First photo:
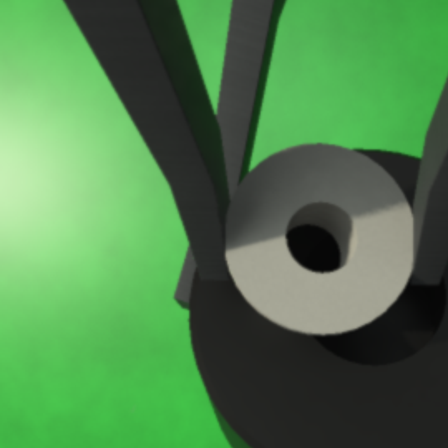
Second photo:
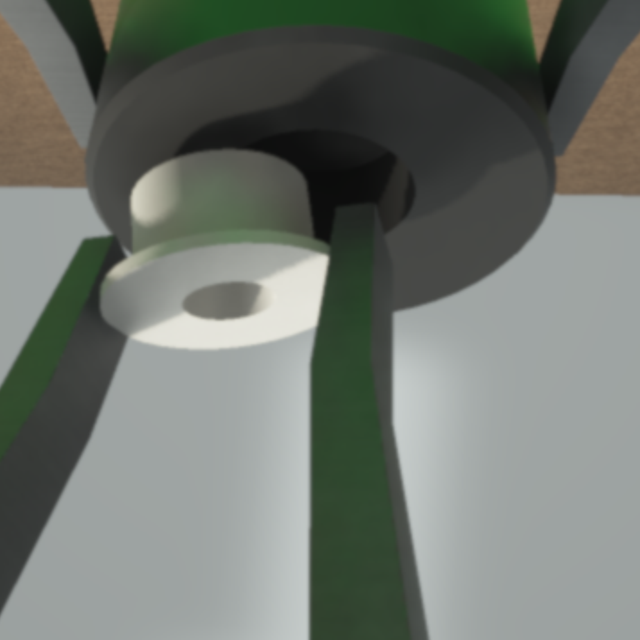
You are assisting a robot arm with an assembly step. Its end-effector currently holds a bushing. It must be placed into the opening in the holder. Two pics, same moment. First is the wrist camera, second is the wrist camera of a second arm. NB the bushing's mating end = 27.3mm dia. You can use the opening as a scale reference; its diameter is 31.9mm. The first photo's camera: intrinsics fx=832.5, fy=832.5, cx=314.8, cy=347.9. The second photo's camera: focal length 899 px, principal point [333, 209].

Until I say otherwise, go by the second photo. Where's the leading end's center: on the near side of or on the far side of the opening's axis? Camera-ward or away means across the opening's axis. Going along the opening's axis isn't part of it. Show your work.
The second photo: leading end at [220, 198], opening at [316, 195]
The first photo: leading end at [308, 256], opening at [372, 292]
Let g be the gap along the axis, d the offset away from the second photo's camera, and s the offset to the right in the second photo
s ≈ -15.3 mm
In the second photo it looks 0.9 mm out along the axis: 0.8 g + 0.61 d + 0.04 s = 0.9
In the first photo it looks 2.8 mm out along the axis: 0.34 g - 0.94 d - 0.05 s = 2.8
Solving: g = 2.8 mm, d = -1.2 mm
So: Near side
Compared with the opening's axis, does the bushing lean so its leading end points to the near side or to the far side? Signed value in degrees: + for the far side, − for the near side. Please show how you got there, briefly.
Leading end at [220, 198]
10 mm back along its center line: [225, 254]
If it were straight, that would be at [214, 251]
The difference has a component of 4.0 px to the far side
At about 3.65 px/mm, that's 4.0 / 3.65 = 1.1 mm
Its tail end leans asin(1.1 / 10) = 6° that way, so its leading end points to the near side
So: -6
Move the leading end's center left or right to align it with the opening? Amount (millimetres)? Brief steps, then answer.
Leading end at [220, 198], opening at [316, 195]
Gap along the axis ≈ 2.7 mm
Pushed straight in, it lands at [221, 184]
Its miss has a component of 95.4 px left
Scale that way ≈ 6.26 px/mm
Offset = 95.4 / 6.26 = 15.2 mm
So: 15.2 mm right
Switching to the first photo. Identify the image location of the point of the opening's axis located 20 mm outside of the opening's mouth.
[384, 259]
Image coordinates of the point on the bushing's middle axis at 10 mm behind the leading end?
[315, 246]
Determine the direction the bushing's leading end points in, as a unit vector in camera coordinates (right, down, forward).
[-0.15, 0.09, 0.99]
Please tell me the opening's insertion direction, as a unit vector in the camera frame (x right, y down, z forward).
[-0.05, 0.25, 0.97]
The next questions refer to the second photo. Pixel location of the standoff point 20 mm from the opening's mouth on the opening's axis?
[314, 302]
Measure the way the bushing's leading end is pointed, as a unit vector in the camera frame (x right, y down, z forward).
[-0.13, -0.87, 0.48]
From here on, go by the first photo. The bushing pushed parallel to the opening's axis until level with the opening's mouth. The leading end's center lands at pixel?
[308, 260]
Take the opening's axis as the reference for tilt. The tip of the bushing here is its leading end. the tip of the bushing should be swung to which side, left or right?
right
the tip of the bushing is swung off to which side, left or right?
left
